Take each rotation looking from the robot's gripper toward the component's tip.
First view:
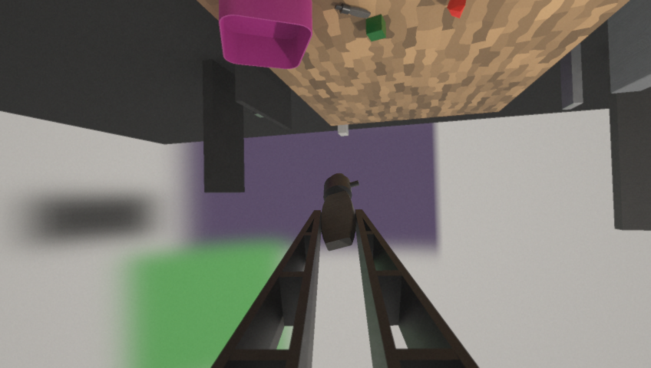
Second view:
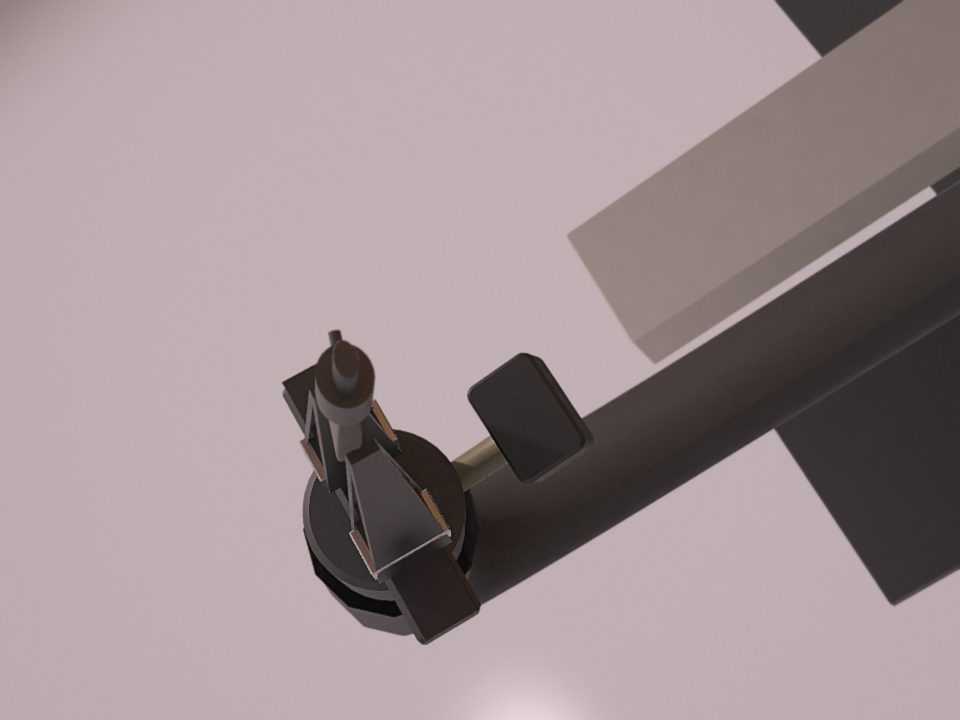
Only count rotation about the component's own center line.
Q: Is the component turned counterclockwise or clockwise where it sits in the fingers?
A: counterclockwise

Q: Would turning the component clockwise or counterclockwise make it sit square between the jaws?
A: clockwise
